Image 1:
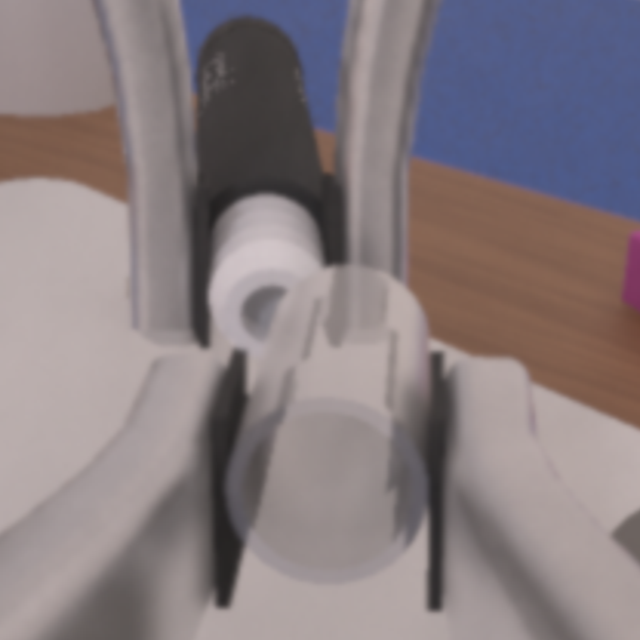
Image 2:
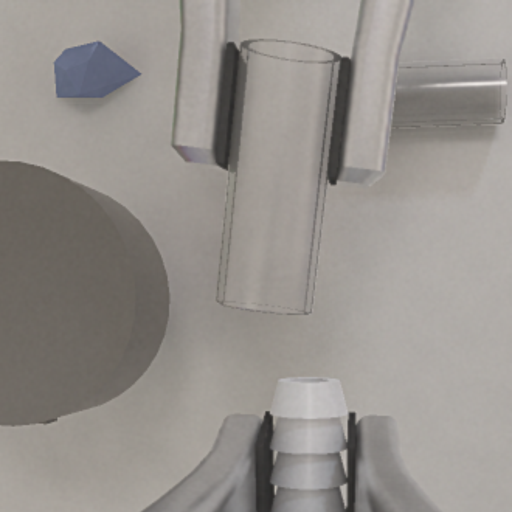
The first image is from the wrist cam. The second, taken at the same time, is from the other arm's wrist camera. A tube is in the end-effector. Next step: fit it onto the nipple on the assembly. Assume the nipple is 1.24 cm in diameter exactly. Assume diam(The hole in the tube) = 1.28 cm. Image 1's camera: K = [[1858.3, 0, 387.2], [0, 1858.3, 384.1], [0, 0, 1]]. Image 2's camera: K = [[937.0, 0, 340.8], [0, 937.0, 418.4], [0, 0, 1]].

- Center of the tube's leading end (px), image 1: (349, 342)
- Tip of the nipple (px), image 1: (271, 314)
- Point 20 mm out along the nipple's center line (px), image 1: (278, 387)
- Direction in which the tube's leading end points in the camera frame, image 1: [0.02, -0.32, 0.95]
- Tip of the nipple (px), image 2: (309, 380)
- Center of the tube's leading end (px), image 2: (264, 308)
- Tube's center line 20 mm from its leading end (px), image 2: (278, 176)
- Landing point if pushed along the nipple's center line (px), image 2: (264, 380)
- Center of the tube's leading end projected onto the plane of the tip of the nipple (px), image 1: (341, 303)
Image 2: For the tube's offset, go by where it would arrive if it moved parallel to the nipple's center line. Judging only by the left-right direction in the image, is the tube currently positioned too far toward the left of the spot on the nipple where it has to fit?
Yes
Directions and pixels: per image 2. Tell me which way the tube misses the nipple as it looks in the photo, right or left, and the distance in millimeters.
Left, 7.0 millimeters
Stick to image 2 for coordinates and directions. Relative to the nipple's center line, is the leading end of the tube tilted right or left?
Left
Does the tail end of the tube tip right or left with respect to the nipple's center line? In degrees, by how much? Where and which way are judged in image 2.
Right, 6°
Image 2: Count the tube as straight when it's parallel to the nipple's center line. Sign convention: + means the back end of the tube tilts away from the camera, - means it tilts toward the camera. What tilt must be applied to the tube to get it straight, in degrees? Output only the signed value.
+3
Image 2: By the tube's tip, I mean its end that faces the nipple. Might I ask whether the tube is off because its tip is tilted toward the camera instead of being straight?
No
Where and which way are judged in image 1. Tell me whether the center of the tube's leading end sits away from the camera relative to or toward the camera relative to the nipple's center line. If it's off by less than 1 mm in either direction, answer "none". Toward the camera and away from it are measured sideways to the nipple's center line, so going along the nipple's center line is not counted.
none
